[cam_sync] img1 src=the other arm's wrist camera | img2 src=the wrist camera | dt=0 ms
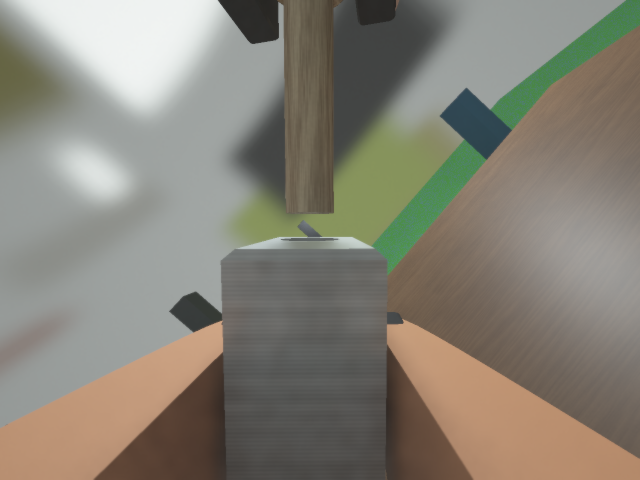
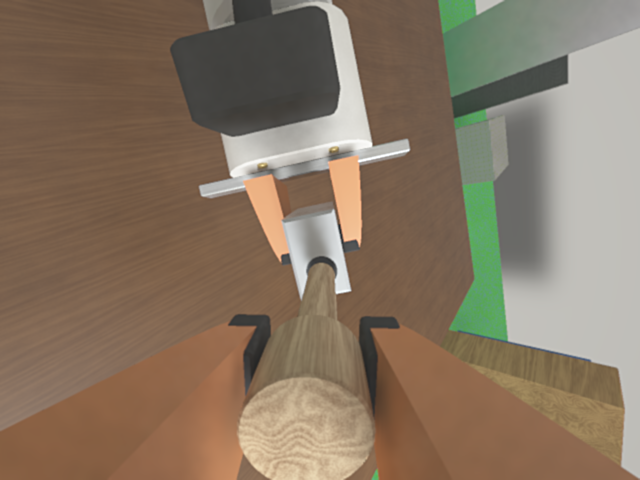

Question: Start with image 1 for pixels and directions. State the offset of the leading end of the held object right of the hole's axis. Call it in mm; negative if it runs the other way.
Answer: 0.0
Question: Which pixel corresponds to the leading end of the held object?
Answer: [310, 213]
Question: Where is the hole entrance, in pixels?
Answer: [310, 239]
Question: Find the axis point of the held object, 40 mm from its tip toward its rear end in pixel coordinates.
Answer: [308, 36]
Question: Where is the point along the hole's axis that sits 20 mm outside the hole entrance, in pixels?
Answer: [309, 153]
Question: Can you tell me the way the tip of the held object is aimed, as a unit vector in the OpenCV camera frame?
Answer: [0.00, 1.00, 0.06]
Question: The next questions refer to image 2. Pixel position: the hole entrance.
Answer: [321, 271]
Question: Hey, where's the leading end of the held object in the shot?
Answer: [321, 275]
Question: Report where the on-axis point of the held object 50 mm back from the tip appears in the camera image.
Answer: [314, 350]
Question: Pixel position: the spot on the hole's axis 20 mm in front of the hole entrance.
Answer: [320, 288]
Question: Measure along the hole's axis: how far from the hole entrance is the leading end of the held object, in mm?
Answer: 6.1 mm
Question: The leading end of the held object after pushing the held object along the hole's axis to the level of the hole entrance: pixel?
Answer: [321, 271]
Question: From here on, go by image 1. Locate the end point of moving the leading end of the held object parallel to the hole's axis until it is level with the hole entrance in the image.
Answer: [310, 239]
